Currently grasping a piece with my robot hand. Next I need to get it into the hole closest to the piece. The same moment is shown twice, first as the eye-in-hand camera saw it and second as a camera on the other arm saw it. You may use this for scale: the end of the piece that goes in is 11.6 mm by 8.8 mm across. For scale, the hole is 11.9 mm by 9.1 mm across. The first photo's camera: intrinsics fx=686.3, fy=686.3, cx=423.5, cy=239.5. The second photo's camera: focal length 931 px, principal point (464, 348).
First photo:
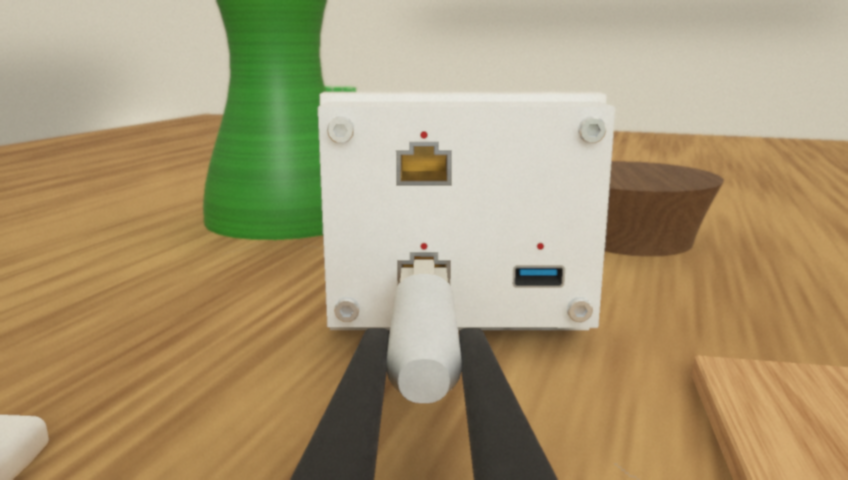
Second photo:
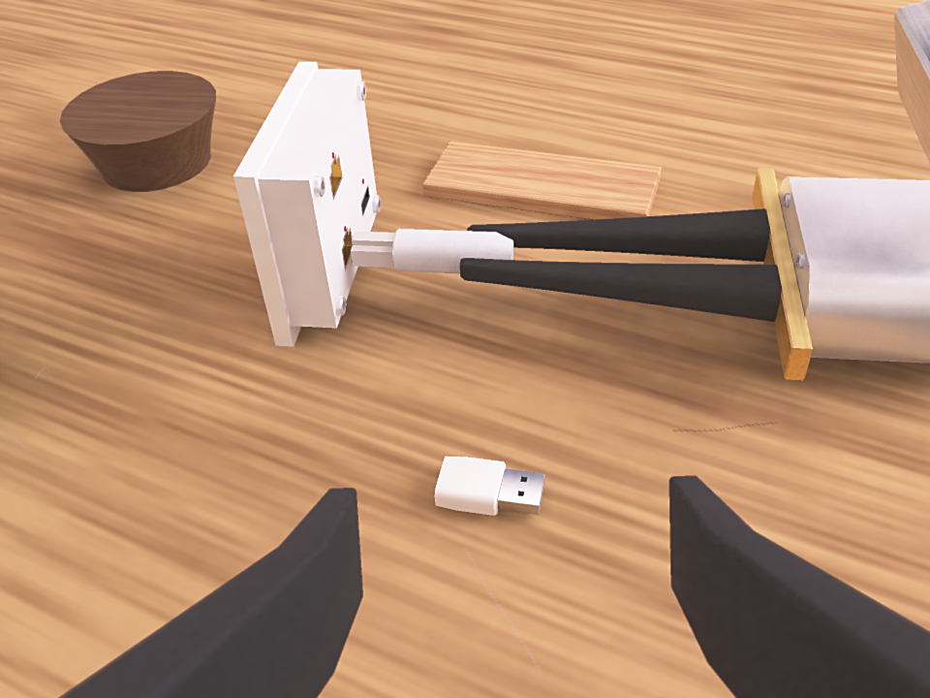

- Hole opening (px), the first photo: (423, 276)
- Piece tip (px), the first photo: (424, 279)
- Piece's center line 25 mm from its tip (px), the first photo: (424, 316)
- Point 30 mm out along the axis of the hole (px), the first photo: (423, 320)
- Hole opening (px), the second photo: (347, 248)
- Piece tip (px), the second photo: (355, 248)
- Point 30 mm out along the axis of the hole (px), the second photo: (431, 251)
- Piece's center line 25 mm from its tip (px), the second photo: (424, 251)
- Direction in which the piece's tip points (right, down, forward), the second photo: [-0.99, -0.05, 0.13]
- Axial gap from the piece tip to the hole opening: 2.6 mm
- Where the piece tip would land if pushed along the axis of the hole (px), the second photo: (347, 248)
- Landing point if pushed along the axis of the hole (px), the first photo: (424, 276)
